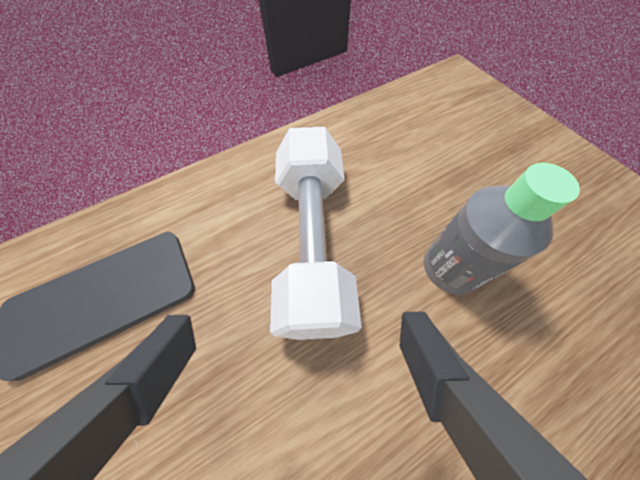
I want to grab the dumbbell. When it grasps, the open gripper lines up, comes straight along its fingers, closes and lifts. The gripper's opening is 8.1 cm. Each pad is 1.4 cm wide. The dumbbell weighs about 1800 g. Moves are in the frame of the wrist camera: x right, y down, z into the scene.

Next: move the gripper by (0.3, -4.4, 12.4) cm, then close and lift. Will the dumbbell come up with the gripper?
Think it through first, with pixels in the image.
Open fingertips: (265, 231) and (360, 230)
Their height above the table: 5.0 cm
Way in: clear.
Between the pads: nothing. They close 0.3 cm short of it.
Answer: No.

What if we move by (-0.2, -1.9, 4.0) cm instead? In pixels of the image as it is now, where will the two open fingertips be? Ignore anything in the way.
(225, 271) and (373, 269)

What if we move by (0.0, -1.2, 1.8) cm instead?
(212, 292) and (388, 290)

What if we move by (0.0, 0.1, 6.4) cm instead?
(242, 298) and (369, 296)

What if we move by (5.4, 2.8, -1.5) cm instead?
(334, 430) and (576, 427)

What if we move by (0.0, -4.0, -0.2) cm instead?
(192, 231) and (401, 228)

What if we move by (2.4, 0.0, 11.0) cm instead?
(288, 285) and (389, 283)

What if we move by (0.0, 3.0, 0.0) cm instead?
(194, 408) and (400, 406)
